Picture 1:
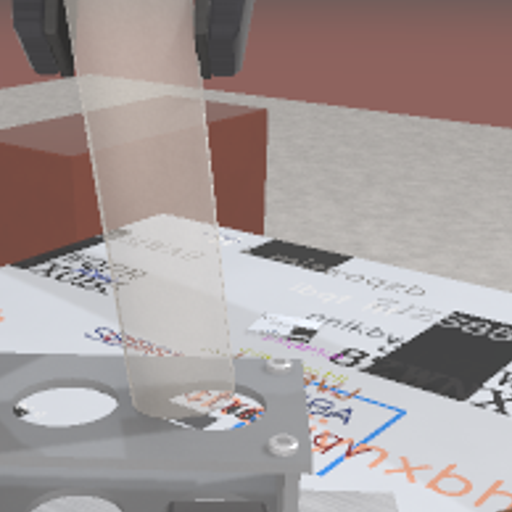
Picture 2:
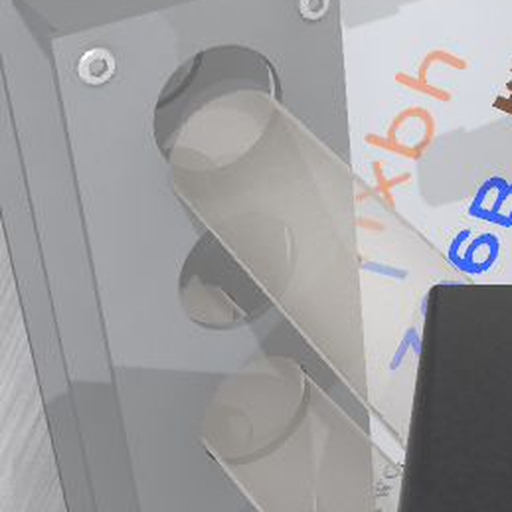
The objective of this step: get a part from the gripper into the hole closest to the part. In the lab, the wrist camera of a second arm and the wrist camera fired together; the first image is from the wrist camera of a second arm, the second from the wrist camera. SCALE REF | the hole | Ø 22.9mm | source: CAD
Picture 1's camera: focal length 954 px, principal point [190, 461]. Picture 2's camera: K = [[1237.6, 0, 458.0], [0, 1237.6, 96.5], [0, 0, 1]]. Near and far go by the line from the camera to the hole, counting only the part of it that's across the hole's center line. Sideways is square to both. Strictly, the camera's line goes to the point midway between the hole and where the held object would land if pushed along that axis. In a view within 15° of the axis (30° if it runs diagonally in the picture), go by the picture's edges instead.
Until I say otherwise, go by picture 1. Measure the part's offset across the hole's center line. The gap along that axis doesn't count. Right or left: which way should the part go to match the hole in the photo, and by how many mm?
Right, 6 mm
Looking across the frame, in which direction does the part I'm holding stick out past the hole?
To the left.
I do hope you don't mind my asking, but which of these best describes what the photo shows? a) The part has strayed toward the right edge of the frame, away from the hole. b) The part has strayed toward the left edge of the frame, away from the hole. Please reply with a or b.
b
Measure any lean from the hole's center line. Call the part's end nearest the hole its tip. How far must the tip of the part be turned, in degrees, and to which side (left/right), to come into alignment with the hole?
7 degrees, left
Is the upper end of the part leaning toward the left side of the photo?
Yes
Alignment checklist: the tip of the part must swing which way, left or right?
left
